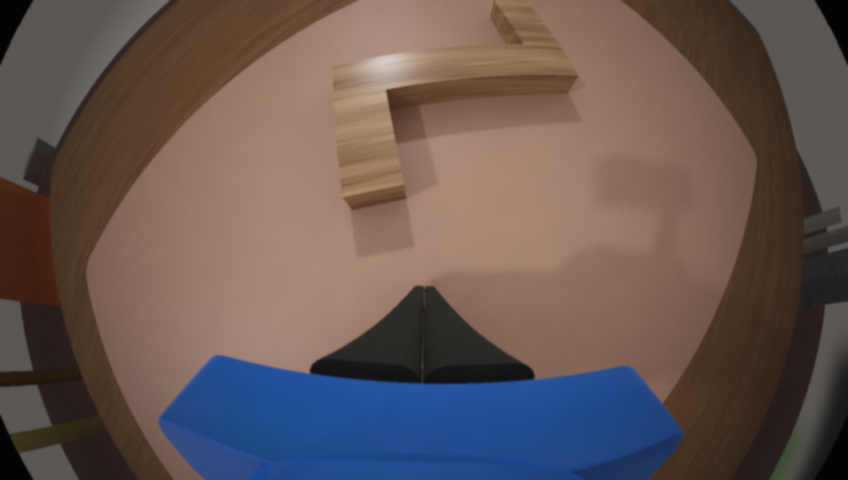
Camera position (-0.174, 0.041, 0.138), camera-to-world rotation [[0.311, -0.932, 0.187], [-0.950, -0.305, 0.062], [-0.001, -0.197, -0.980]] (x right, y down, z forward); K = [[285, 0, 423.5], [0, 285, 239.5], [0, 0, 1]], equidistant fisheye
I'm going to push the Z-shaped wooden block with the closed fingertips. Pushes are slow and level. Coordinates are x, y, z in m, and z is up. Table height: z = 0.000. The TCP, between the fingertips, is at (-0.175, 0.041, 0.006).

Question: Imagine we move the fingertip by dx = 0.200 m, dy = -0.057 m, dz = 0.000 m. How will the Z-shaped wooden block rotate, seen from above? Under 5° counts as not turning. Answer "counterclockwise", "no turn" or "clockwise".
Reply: counterclockwise

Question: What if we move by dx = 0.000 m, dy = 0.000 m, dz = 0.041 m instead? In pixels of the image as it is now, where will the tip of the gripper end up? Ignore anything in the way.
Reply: (424, 300)

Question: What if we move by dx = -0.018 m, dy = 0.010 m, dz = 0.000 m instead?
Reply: (392, 328)

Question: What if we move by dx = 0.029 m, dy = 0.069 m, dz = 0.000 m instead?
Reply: (314, 199)

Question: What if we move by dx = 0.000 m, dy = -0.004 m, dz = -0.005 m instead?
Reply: (433, 302)
